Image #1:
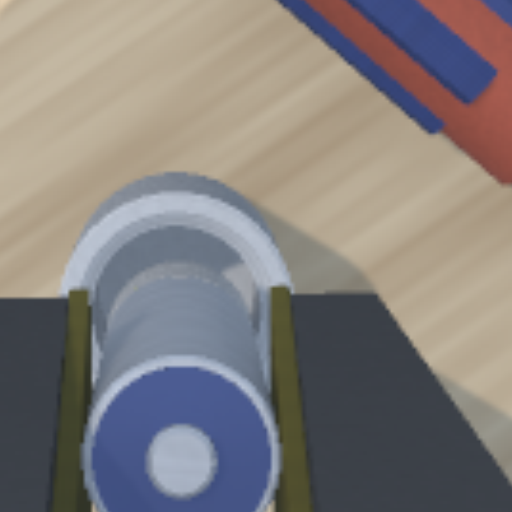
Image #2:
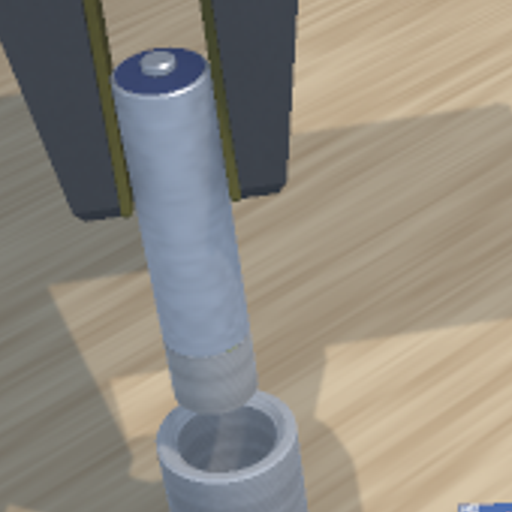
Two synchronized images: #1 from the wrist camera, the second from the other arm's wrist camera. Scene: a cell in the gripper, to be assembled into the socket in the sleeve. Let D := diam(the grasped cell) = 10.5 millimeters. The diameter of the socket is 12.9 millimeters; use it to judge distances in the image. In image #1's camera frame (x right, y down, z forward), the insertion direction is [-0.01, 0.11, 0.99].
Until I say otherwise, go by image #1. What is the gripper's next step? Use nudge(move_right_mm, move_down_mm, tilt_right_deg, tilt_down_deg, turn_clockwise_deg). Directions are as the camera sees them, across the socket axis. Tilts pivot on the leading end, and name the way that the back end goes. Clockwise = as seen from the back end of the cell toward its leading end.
nudge(-0.2, -0.5, 0, 0, 0)
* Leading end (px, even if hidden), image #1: (179, 334)
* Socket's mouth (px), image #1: (176, 314)
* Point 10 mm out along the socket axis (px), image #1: (176, 334)
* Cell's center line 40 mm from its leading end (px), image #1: (181, 443)
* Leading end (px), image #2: (216, 388)
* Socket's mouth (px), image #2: (225, 431)
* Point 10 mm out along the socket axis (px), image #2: (215, 371)
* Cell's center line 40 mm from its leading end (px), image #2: (165, 103)
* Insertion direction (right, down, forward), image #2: [0.08, 0.74, 0.67]
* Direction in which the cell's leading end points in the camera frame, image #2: [0.08, 0.74, 0.67]
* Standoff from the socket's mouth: 0.0068 m
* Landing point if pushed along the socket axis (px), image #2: (223, 429)
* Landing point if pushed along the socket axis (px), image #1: (179, 320)
